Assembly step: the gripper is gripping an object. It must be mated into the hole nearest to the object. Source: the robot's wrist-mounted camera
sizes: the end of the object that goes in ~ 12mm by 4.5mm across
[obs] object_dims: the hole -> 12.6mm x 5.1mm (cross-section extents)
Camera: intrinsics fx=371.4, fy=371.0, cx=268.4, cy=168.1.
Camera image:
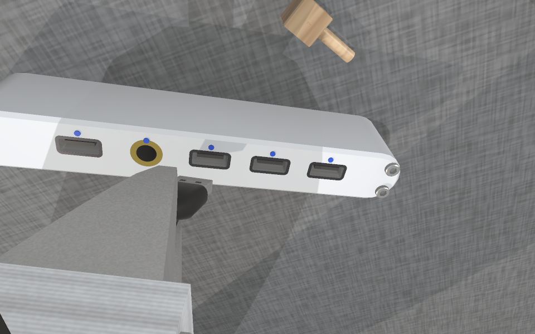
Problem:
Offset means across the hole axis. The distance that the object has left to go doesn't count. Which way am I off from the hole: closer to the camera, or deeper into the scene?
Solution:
Deeper into the scene.

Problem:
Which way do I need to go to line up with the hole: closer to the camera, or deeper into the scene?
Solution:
Closer to the camera.

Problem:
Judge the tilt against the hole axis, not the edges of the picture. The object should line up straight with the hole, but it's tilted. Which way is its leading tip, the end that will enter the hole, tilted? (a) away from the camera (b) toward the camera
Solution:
a

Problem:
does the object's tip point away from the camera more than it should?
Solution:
yes

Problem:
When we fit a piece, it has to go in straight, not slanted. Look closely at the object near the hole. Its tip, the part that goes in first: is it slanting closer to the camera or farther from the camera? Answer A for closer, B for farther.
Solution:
B

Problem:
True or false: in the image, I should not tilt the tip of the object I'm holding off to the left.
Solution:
False

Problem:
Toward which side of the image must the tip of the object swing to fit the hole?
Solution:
Left

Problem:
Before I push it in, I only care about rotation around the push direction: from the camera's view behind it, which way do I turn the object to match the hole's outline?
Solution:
Clockwise

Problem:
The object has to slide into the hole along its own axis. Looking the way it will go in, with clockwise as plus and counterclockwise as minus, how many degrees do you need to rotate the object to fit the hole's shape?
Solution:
+4°

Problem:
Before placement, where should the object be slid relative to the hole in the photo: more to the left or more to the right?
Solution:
It should be slid more to the right.
